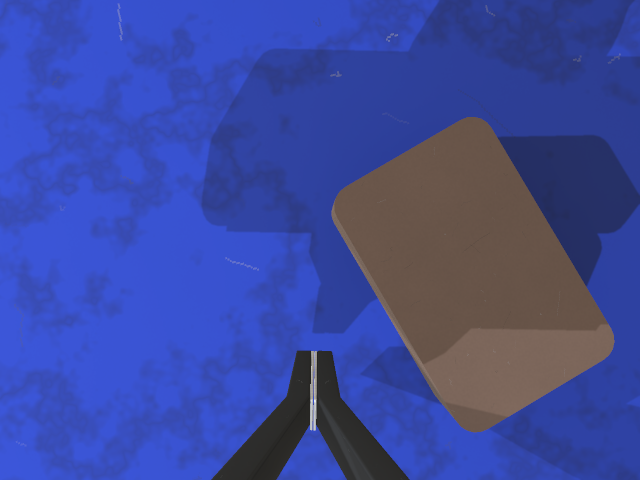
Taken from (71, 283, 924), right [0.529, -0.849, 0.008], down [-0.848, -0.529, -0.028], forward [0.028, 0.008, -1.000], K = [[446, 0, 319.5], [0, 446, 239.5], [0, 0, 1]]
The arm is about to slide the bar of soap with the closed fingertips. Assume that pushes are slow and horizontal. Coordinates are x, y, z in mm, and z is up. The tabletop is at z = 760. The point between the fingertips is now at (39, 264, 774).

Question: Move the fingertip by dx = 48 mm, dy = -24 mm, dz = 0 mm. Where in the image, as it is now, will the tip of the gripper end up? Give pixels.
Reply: (451, 280)

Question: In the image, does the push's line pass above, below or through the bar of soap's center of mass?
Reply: Through it

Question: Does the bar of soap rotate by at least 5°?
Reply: No.

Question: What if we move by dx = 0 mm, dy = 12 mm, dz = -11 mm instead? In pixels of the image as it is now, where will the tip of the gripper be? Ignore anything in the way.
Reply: (285, 339)
